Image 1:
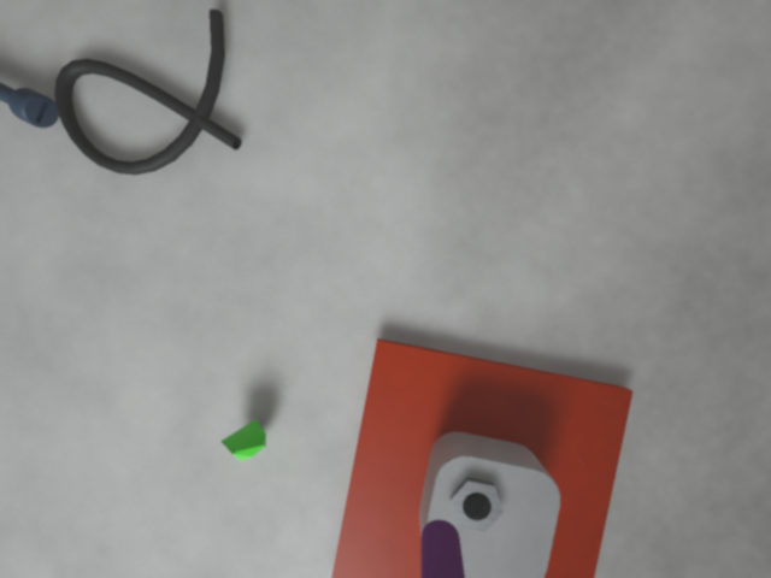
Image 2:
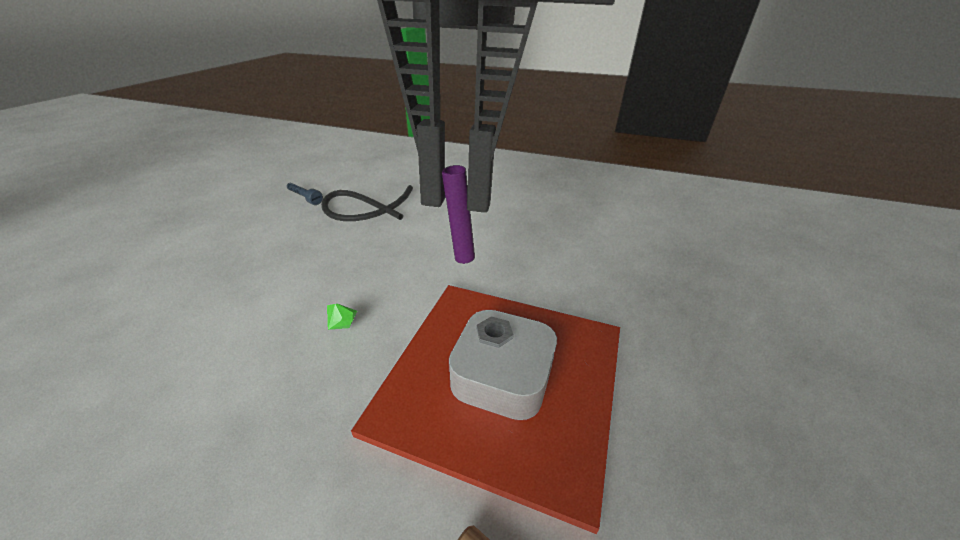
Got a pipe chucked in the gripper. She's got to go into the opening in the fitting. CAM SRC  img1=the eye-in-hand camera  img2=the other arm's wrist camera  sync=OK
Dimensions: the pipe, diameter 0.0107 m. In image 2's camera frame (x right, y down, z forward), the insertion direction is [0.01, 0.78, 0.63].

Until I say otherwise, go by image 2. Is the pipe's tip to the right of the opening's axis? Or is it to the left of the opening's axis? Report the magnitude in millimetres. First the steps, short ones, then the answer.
Leading end at [464, 257], opening at [494, 329]
Gap along the axis ≈ 35.0 mm
Pushed straight in, it lands at [465, 307]
Its miss has a component of 29.3 px to the left
Scale that way ≈ 1.8 px/mm
Offset = 29.3 / 1.8 = 16.3 mm
=> 16.3 mm left
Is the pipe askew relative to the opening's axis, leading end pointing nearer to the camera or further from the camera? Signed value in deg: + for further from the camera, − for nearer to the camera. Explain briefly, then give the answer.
If it were straight, the pipe would be seen about 54° from end-on
It's seen about 54° from end-on
Its back end leans 54 - 54 = 0°
=> 0
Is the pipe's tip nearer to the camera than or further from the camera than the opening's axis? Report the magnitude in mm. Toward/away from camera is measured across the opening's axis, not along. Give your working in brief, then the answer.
Image 2: leading end at [464, 257], opening at [494, 329]
Image 1: leading end at [440, 537], opening at [476, 506]
Let g be the gap along the axis, d the offset away from image 2's camera, and s the offset to the right in image 2
s ≈ -16.3 mm
In image 2 it looks 36.1 mm out along the axis: 0.69 g + 0.72 d + 0.04 s = 36.1
In image 1 it looks 4.2 mm out along the axis: 0.59 g - 0.79 d + 0.16 s = 4.2
Solving: g = 35.0 mm, d = 17.5 mm
=> 17.5 mm further
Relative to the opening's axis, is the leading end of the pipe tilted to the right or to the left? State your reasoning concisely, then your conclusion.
Leading end at [464, 257]
30 mm back along its center line: [458, 205]
If it were straight, that would be at [464, 205]
The difference has a component of 5.5 px to the left
At about 2.14 px/mm, that's 5.5 / 2.14 = 2.6 mm
Its back end leans asin(2.6 / 30) = 5° that way, so its leading end points to the right
=> Right
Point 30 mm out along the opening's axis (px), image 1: [502, 576]
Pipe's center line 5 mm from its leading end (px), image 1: [441, 553]
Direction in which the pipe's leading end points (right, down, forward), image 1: [0.12, -0.05, 0.99]
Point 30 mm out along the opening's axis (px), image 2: [497, 287]
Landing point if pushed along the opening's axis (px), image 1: [428, 467]
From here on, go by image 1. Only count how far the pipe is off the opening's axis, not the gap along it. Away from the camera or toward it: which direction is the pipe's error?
Toward the camera.
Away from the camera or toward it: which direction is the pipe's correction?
Away from the camera.
